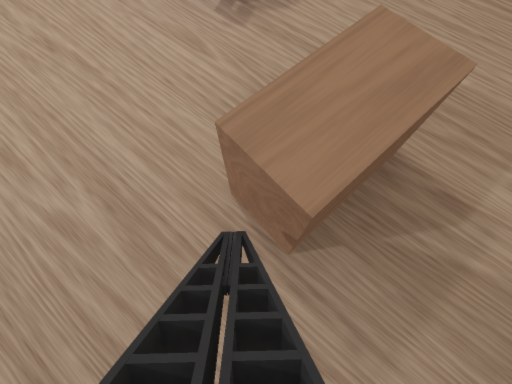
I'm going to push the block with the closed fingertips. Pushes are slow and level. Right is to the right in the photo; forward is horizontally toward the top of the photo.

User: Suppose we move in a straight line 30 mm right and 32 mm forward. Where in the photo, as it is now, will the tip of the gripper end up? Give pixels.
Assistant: (293, 175)

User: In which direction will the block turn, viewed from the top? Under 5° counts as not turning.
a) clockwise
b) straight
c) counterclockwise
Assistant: b

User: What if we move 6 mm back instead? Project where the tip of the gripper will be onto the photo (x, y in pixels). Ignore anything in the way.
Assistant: (233, 249)

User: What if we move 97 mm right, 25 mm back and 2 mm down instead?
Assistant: (450, 293)

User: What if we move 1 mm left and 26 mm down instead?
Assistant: (236, 246)

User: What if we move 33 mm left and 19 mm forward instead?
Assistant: (168, 198)

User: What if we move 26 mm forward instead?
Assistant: (235, 185)
